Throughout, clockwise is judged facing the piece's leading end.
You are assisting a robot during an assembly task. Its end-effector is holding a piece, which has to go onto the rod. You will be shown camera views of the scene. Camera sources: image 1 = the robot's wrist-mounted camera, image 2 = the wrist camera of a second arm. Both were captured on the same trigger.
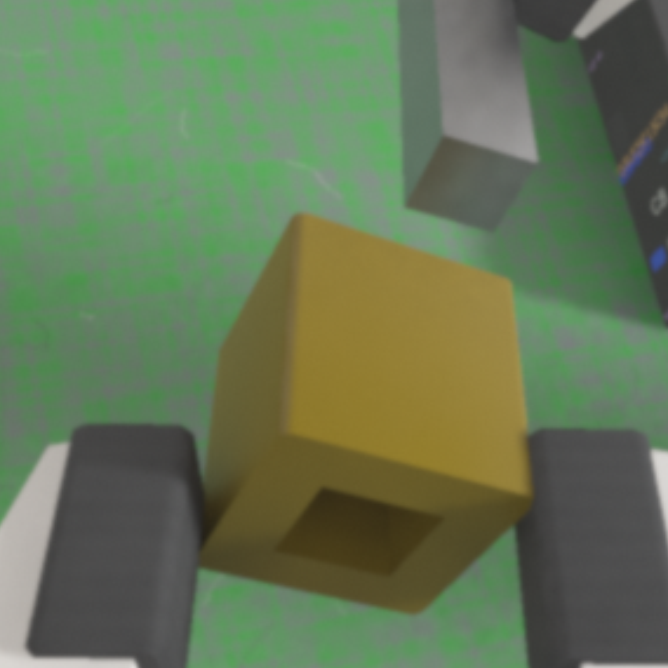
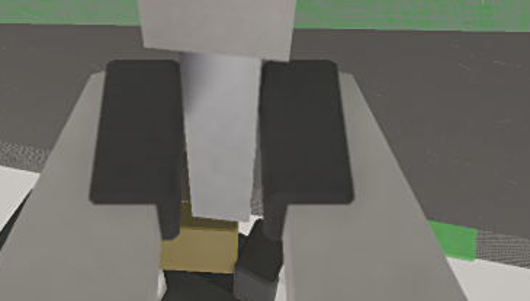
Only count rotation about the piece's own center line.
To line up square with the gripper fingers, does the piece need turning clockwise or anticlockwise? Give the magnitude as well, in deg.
24° clockwise
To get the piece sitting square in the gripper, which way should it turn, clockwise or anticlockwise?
clockwise
